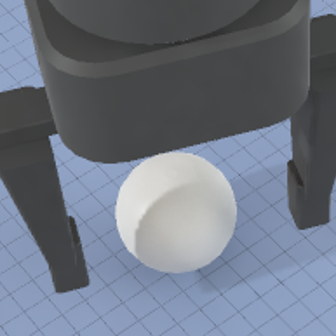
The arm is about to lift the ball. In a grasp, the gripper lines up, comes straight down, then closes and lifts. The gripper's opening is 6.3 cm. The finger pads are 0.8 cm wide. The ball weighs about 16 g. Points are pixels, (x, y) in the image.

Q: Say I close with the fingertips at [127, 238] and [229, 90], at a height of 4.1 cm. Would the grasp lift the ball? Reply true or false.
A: false
